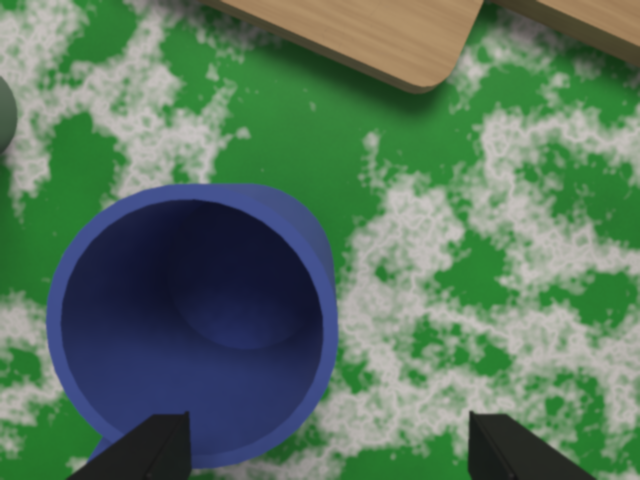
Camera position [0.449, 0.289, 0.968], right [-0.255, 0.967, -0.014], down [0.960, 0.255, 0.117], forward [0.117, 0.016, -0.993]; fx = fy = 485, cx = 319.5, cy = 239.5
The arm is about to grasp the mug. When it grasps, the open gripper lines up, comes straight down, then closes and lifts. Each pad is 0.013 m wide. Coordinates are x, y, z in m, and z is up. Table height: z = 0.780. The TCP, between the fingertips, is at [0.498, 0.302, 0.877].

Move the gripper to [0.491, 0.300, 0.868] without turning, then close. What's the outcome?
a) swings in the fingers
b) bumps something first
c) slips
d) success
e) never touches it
e
